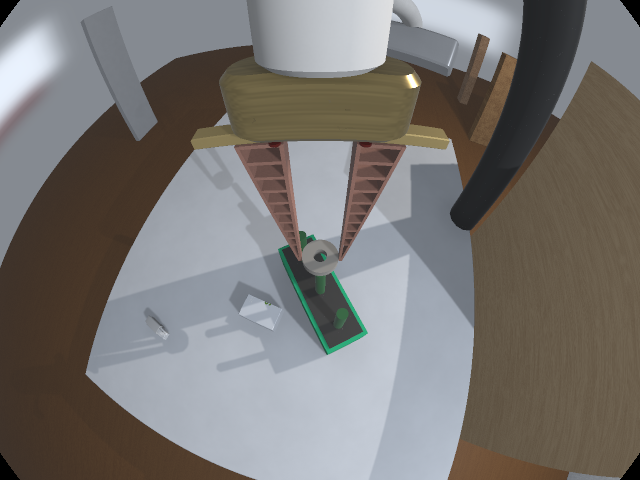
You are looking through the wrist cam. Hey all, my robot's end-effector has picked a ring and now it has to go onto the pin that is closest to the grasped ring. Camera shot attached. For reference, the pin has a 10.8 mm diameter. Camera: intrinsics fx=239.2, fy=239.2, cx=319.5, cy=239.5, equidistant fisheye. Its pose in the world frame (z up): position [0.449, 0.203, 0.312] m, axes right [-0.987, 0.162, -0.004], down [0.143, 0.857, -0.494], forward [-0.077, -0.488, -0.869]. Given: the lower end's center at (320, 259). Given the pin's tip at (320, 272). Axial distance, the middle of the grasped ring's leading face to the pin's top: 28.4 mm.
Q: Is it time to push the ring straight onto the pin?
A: Yes. It's lined up and straight, so push it straight on.
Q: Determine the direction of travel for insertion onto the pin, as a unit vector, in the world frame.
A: [0.00, 0.00, -1.00]
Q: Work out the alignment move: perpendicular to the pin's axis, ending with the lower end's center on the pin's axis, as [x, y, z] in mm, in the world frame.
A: [0.1, 0.0, 0.0]
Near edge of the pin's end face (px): (320, 277)
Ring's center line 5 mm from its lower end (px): (320, 256)
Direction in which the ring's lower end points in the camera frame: [0.00, 0.49, 0.87]
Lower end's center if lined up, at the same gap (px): (320, 259)
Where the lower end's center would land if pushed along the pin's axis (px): (320, 272)
